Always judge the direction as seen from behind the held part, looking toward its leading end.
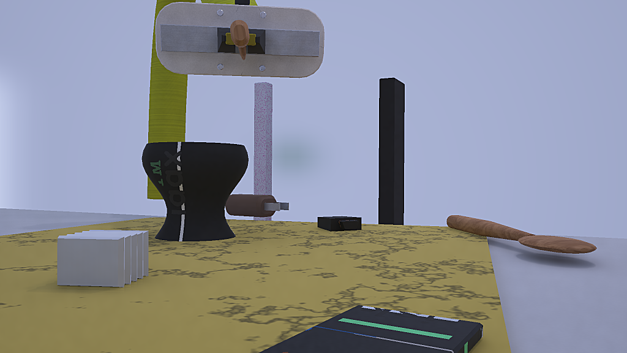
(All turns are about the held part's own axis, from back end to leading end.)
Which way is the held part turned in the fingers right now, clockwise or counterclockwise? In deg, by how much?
8° clockwise
